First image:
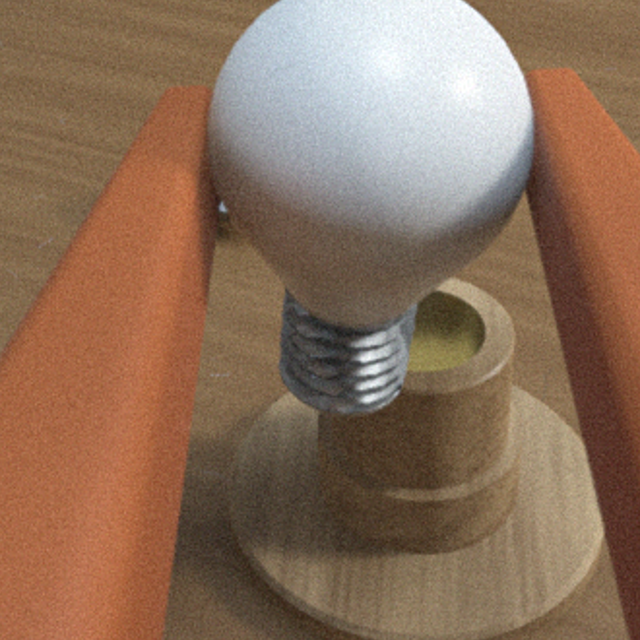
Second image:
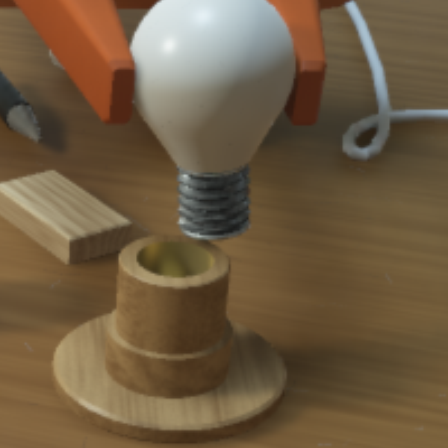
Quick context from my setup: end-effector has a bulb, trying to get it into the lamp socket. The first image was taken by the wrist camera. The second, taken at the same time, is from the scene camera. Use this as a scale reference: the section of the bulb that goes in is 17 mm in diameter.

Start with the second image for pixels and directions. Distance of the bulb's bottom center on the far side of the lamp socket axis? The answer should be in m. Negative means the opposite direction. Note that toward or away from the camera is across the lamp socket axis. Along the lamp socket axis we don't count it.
0.0131
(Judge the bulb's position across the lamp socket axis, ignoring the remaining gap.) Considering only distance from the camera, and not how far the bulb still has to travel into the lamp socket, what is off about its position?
It is too far from the camera
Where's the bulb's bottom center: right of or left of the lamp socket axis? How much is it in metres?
Right, 0.0085 m
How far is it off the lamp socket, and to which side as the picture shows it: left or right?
8.5 mm to the right
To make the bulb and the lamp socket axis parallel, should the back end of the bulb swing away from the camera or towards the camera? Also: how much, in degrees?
Towards, 3°
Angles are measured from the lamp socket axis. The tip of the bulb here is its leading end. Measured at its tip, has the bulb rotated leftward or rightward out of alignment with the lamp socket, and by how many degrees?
Rightward, 6°
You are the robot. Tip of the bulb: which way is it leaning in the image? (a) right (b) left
a
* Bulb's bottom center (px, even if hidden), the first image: (341, 371)
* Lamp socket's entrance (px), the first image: (421, 328)
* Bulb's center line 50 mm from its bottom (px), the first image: (378, 52)
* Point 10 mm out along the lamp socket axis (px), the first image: (422, 271)
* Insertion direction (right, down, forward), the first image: [0.06, 0.86, 0.51]
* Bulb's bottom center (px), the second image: (214, 227)
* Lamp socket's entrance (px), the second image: (174, 259)
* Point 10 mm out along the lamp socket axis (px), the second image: (177, 219)
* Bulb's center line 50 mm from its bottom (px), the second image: (209, 17)
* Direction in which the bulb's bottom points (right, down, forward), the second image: [0.11, 0.86, 0.50]
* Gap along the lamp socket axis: 0.0021 m
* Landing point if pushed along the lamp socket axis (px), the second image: (213, 235)
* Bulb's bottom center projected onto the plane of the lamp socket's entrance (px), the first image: (341, 383)
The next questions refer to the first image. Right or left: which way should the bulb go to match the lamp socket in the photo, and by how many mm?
Right, 10.7 mm
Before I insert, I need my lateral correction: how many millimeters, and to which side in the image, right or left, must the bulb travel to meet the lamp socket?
10.7 mm, right
